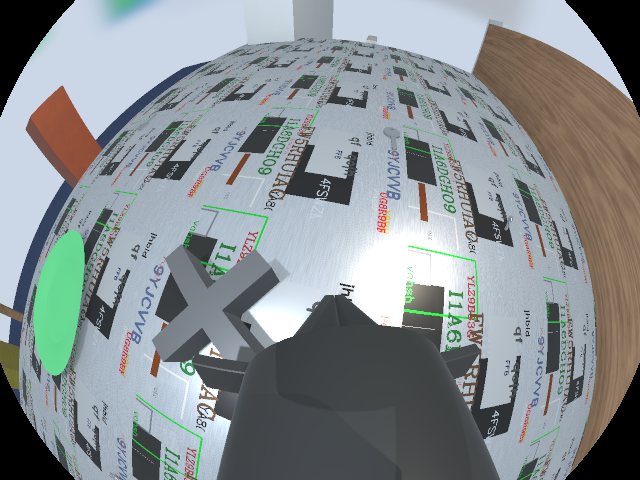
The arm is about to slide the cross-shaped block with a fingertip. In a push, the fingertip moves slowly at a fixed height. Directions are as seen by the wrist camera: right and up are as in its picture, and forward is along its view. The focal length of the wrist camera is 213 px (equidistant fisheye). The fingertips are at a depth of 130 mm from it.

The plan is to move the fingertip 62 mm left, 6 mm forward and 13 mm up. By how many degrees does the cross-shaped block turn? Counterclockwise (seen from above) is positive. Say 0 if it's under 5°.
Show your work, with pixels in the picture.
The push goes from [334, 297] to [241, 273].
In the picture, it goes mostly left.
The center of mass is at [215, 312].
The push's line passes above the center of mass.
Pushing left, above the center of mass, turns it counterclockwise.
Answer: 16

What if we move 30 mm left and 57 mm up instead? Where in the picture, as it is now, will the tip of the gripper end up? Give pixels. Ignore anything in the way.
[286, 205]

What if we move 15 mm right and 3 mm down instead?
[358, 301]

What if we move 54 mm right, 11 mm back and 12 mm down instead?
[420, 315]

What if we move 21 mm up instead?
[334, 263]
